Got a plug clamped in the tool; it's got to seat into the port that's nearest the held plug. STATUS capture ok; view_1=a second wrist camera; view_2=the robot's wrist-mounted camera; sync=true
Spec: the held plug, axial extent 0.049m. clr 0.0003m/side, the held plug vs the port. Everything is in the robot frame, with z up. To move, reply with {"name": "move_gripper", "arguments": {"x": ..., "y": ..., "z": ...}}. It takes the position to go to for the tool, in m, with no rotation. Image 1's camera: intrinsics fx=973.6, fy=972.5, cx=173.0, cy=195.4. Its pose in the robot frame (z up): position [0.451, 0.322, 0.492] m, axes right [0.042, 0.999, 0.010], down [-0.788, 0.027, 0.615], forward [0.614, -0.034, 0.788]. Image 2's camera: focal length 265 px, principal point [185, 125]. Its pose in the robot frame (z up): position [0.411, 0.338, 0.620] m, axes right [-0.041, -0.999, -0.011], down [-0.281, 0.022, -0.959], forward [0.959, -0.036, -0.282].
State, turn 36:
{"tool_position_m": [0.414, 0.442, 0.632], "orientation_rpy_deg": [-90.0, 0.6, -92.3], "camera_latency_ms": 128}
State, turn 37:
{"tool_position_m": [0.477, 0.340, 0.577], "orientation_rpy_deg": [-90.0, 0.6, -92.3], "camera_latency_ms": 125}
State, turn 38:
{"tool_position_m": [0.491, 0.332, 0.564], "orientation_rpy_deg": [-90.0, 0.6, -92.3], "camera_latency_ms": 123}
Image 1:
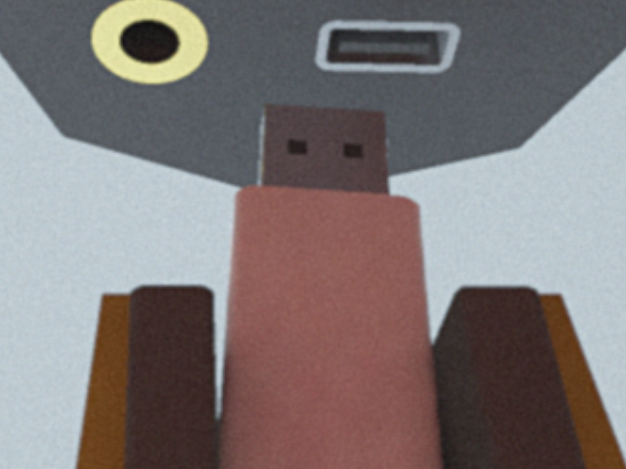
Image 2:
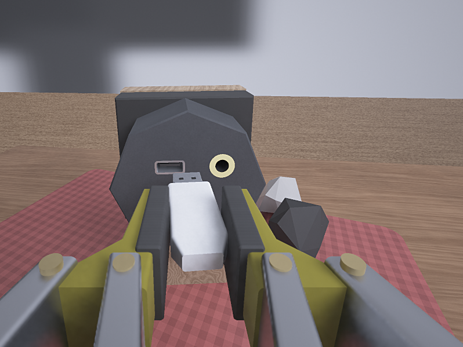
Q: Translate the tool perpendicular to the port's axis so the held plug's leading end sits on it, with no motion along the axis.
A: {"name": "move_gripper", "arguments": {"x": 0.491, "y": 0.339, "z": 0.564}}
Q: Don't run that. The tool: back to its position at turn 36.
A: {"name": "move_gripper", "arguments": {"x": 0.414, "y": 0.442, "z": 0.632}}
